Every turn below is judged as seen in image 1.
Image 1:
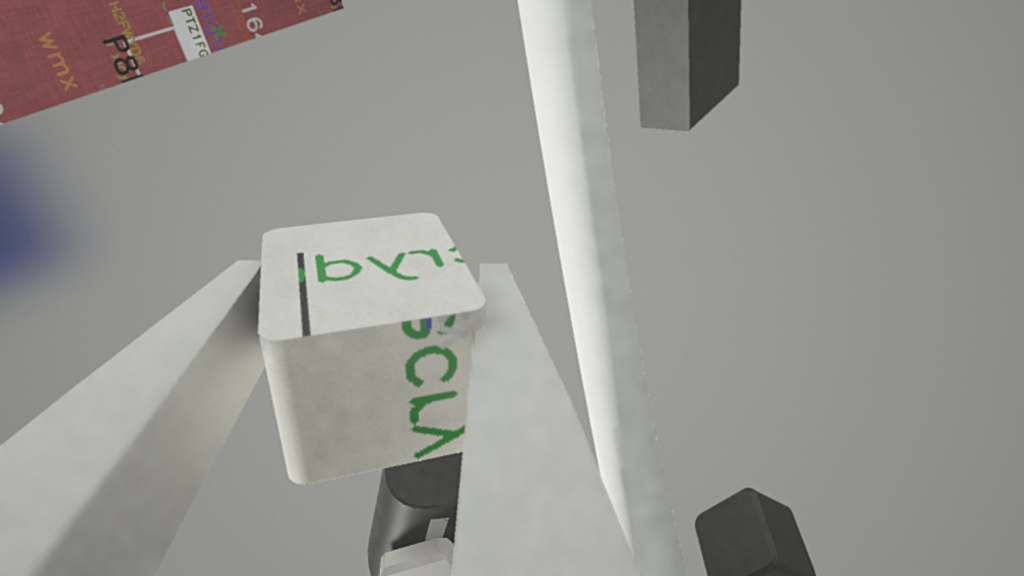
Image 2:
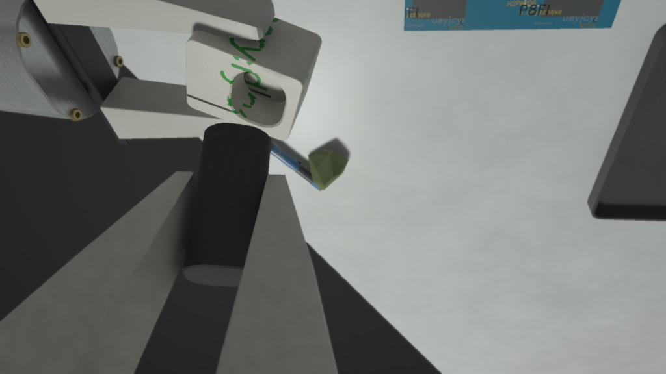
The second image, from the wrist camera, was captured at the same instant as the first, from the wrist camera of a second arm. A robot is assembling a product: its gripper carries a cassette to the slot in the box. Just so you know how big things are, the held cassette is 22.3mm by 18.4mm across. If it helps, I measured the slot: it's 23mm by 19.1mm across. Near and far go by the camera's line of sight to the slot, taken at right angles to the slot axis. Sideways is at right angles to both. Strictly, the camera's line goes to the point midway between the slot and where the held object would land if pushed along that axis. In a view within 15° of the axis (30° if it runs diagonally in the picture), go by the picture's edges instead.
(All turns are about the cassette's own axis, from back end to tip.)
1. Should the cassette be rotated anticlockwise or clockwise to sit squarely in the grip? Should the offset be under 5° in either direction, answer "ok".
Clockwise
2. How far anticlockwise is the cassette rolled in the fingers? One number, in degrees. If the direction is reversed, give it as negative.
10
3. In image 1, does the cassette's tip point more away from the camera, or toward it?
Toward
